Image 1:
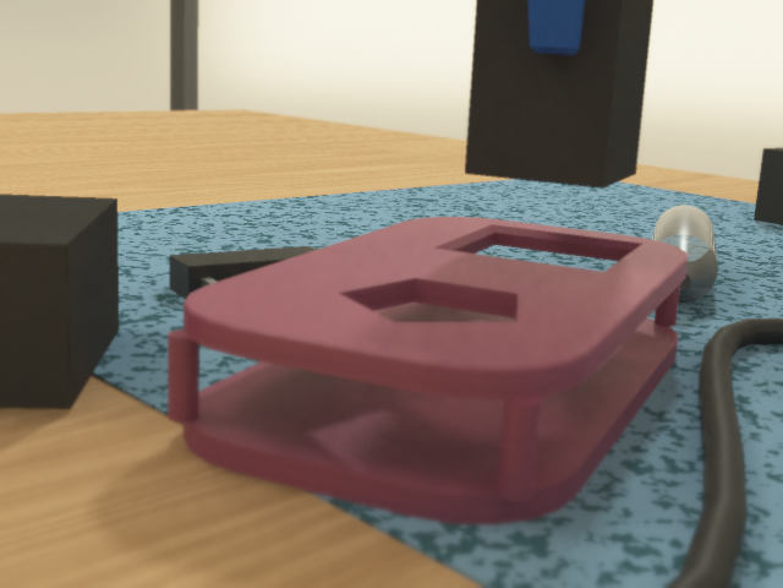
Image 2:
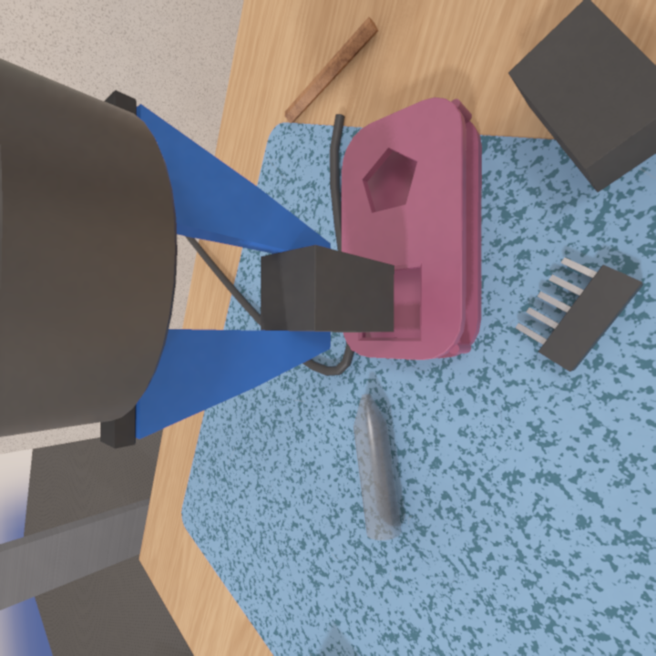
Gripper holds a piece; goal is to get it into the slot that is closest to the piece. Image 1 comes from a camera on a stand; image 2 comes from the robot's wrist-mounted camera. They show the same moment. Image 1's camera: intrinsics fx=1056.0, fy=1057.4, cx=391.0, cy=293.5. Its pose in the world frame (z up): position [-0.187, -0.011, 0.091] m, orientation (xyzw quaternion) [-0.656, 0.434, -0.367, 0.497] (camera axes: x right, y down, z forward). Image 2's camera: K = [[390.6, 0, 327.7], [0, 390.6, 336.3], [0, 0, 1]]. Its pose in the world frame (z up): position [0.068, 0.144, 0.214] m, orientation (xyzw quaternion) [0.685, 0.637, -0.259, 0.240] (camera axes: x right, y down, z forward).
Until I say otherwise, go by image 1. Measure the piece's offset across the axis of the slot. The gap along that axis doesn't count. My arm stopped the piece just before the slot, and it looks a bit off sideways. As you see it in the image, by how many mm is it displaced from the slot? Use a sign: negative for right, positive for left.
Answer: -1 mm

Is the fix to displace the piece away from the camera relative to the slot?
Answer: Yes

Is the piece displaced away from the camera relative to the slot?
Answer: No

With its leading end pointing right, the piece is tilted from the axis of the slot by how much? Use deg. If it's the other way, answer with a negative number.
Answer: 0
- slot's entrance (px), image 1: (542, 245)
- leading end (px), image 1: (552, 174)
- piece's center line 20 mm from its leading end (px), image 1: (560, 81)
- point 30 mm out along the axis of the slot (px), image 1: (553, 110)
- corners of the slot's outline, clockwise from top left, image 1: (442, 247), (495, 226), (634, 243), (598, 269)
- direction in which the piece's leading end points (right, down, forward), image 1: [-0.05, 0.97, 0.24]
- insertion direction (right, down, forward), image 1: [-0.05, 0.97, 0.24]
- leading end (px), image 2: (367, 300)
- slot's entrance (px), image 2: (387, 303)
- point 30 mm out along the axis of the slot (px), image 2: (351, 299)
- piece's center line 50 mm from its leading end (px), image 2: (289, 291)
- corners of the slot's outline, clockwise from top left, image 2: (360, 273), (418, 265), (418, 337), (360, 337)
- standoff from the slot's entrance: 16 mm
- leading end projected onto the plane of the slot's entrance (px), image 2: (385, 302)
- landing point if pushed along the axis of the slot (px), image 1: (546, 246)
